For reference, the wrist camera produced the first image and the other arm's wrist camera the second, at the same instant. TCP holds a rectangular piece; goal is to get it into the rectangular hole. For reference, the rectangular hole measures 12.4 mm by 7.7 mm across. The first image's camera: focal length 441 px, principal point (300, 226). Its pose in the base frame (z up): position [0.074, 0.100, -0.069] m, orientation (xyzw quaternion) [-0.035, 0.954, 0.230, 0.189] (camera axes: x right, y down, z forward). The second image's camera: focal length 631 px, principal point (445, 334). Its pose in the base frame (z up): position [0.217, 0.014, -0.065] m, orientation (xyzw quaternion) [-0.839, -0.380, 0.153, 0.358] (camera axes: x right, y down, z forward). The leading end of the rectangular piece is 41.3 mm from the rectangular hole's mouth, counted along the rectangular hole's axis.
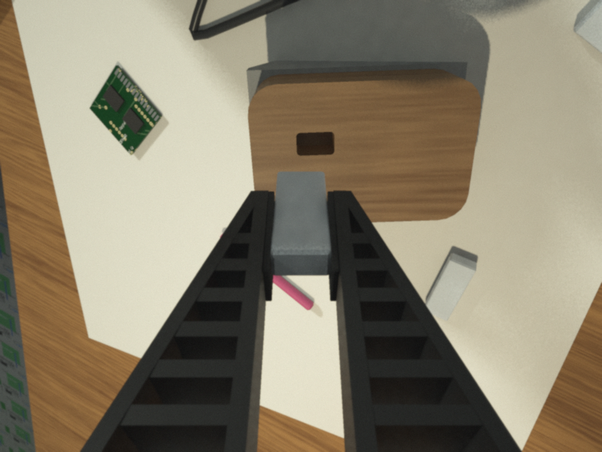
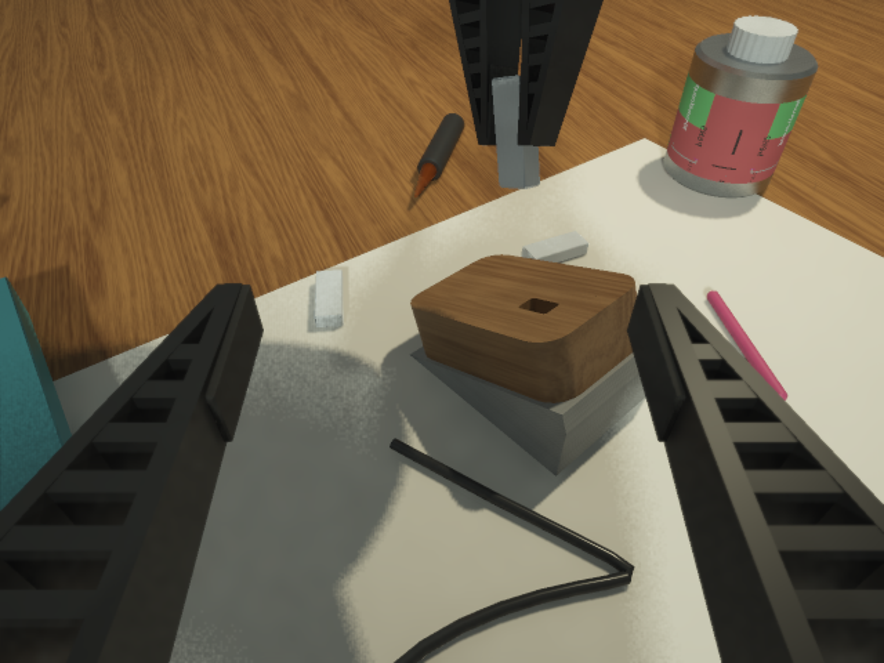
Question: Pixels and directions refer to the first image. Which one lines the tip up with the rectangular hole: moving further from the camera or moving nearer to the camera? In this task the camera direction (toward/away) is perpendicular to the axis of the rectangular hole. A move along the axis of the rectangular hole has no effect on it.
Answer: further
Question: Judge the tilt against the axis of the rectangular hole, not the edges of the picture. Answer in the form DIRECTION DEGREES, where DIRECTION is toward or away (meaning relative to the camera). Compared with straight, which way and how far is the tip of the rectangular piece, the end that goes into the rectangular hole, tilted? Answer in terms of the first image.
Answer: toward 10
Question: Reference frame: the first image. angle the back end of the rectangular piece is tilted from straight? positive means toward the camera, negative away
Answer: -10°
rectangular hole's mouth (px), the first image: (315, 143)
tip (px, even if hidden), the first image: (300, 182)
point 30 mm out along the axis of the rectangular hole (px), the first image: (319, 175)
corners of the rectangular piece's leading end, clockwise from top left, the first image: (280, 172), (321, 172), (321, 191), (280, 191)
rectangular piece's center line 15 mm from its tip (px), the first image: (300, 218)
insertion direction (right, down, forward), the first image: [0.00, -0.45, 0.89]
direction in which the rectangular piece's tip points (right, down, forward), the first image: [0.00, -0.60, 0.80]
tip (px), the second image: (519, 187)
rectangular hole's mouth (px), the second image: (538, 305)
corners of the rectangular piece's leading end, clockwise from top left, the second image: (501, 187), (514, 184), (538, 186), (525, 189)
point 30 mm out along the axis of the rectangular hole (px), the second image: (521, 219)
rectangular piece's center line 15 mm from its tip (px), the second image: (516, 133)
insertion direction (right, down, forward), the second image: [0.24, 0.86, 0.45]
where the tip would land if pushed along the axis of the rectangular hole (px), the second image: (544, 312)
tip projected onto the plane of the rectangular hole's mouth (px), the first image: (300, 136)
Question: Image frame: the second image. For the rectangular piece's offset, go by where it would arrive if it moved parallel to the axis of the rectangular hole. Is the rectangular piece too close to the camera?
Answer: Yes.
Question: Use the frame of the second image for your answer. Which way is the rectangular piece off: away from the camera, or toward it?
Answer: toward
